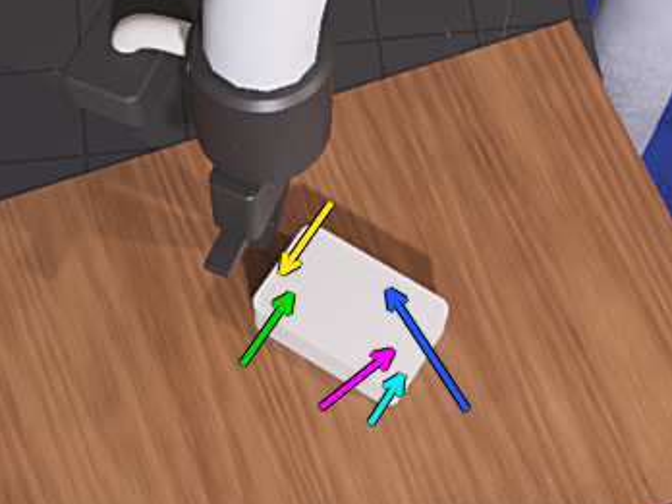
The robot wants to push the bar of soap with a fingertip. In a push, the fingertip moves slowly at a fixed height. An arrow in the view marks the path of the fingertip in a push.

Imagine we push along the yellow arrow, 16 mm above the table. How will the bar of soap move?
It slides, and turns counterclockwise by about 30° (seen from above).
